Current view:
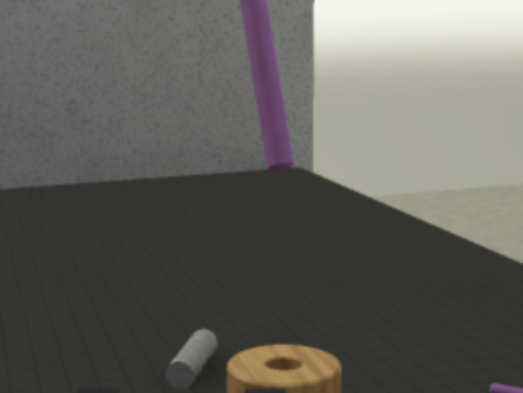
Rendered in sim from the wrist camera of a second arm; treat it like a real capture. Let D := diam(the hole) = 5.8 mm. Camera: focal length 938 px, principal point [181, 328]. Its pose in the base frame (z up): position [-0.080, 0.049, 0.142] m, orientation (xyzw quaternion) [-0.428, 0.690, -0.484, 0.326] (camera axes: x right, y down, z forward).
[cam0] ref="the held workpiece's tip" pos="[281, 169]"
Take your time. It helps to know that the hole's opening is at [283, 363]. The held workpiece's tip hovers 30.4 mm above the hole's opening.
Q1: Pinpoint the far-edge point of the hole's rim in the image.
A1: [283, 356]

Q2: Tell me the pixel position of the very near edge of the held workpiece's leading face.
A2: [280, 167]

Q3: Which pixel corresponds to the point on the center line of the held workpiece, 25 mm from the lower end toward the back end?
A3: [254, 8]

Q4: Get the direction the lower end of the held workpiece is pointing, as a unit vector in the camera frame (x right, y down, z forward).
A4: [0.16, 0.99, -0.03]

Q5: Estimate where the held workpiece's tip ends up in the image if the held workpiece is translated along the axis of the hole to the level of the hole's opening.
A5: [281, 357]

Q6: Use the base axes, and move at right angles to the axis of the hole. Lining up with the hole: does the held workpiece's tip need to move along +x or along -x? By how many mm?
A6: -x, 2 mm

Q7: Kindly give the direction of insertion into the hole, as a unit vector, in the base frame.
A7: [0.00, 0.00, -1.00]

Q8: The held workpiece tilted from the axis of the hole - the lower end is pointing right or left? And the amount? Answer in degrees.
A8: Right, 9 degrees

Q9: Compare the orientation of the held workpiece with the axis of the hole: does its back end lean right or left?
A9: Left

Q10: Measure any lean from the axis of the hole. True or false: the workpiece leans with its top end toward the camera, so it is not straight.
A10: False

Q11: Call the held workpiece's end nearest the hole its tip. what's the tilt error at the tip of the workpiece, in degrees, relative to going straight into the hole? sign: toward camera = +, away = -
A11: +19°

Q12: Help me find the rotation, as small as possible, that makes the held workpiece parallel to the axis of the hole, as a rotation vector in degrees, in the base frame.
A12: [-2, -21, 0]

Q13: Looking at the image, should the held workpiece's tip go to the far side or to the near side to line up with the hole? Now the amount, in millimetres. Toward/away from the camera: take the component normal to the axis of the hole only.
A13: Near side, 3 mm

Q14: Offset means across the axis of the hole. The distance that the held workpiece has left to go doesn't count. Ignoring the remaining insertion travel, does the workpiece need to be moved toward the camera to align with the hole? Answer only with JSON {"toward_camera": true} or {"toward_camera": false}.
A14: {"toward_camera": true}
